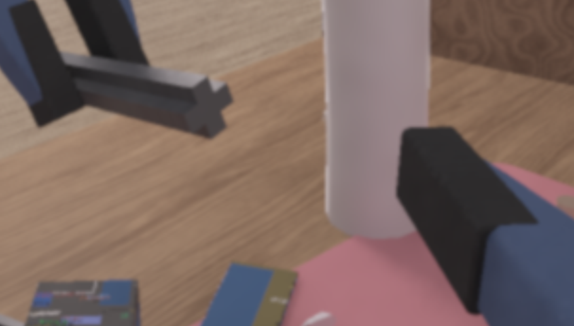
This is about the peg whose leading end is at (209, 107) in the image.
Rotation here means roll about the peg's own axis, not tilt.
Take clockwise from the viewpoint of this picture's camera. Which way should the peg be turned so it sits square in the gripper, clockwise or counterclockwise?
Clockwise
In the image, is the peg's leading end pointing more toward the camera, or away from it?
Toward
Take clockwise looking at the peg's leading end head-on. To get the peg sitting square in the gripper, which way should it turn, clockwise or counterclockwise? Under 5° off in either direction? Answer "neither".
Clockwise
